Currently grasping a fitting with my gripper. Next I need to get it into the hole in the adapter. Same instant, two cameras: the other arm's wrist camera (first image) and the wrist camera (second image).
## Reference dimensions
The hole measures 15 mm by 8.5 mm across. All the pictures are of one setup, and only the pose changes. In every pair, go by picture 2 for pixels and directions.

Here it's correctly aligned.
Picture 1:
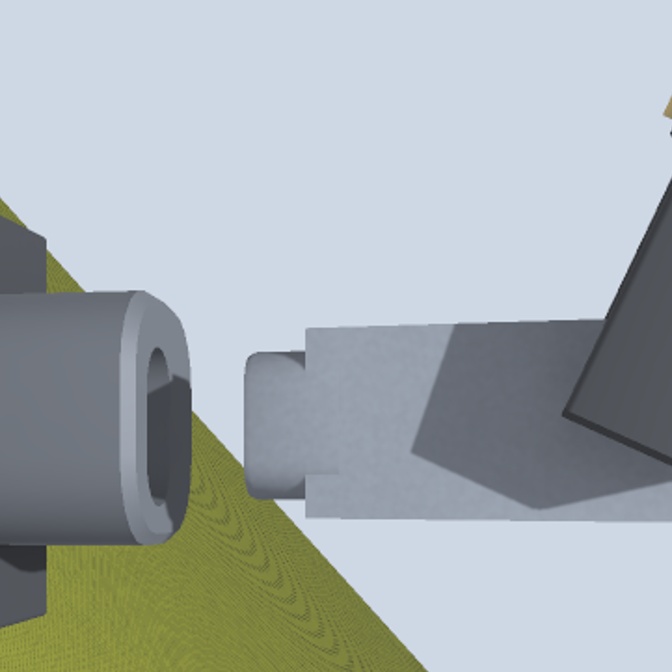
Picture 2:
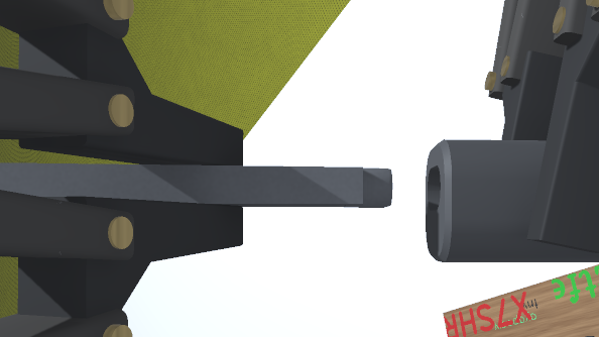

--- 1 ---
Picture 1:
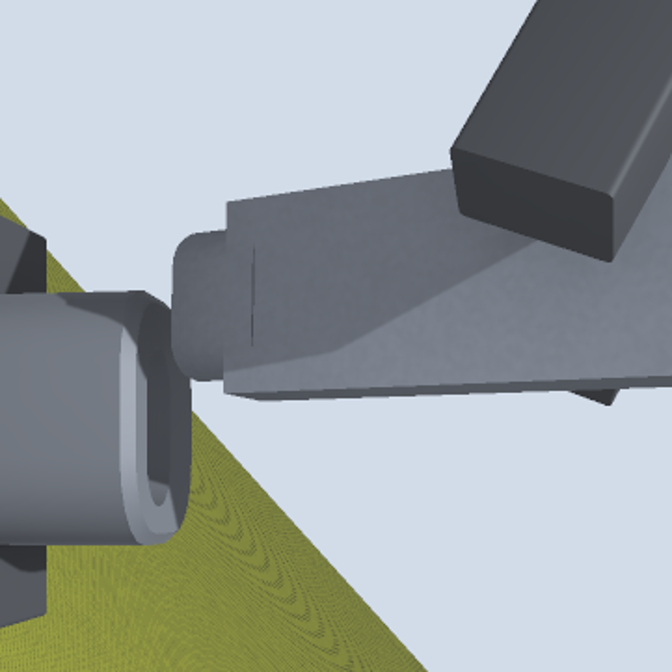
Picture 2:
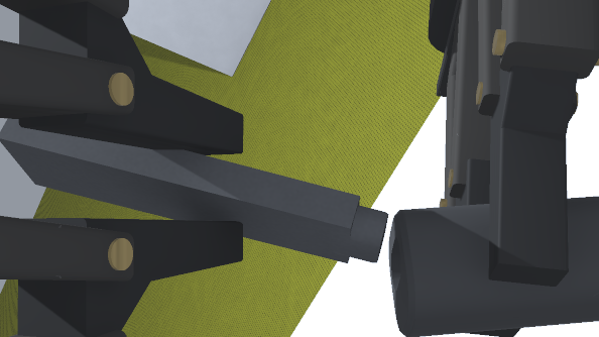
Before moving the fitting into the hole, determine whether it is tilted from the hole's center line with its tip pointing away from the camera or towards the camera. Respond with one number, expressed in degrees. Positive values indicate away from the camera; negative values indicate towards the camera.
-8
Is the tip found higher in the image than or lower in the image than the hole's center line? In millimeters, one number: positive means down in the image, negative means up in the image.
-5.1
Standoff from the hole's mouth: 3.5 mm

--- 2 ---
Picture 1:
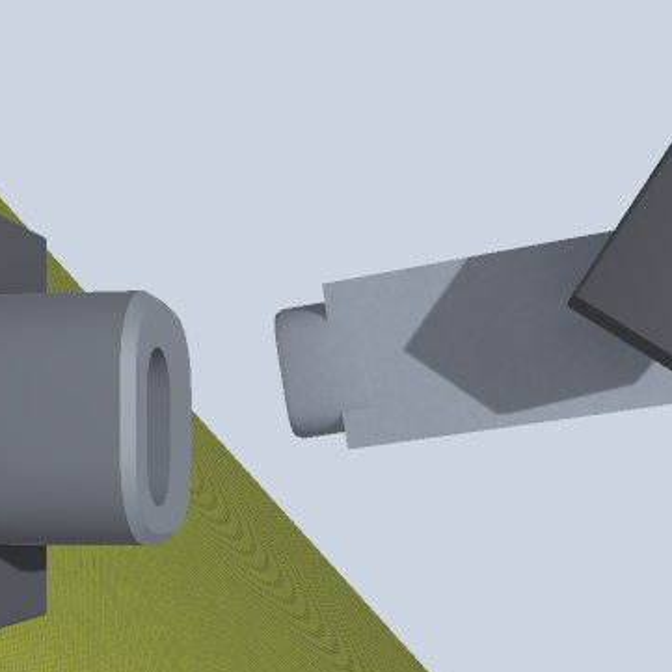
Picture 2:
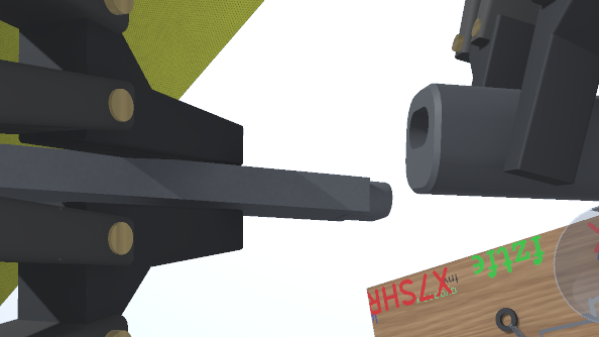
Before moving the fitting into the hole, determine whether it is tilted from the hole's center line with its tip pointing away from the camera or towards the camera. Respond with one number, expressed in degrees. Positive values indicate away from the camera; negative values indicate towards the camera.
8
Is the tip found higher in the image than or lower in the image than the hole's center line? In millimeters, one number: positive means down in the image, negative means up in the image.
16.1
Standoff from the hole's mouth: 9.5 mm

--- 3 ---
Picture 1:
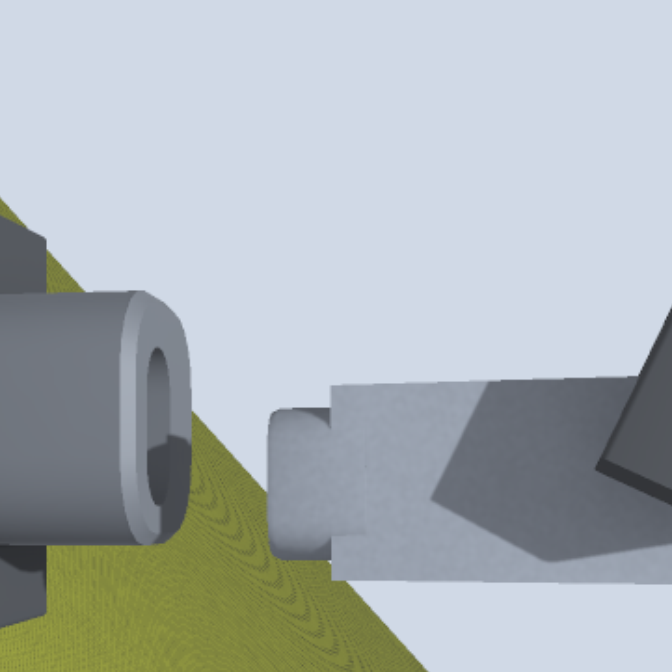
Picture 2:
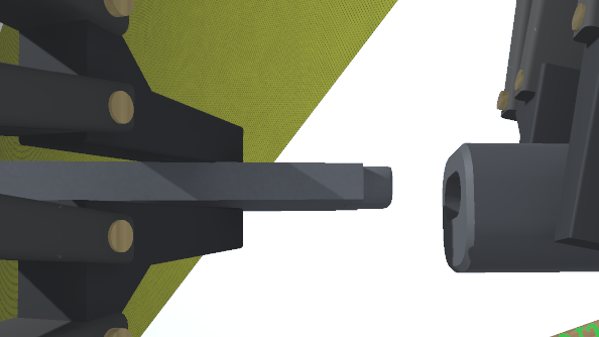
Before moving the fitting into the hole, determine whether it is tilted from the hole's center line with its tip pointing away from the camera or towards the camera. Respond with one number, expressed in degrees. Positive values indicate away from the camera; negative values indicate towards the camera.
0
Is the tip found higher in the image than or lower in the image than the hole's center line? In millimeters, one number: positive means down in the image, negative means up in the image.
-1.6
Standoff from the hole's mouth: 11.4 mm
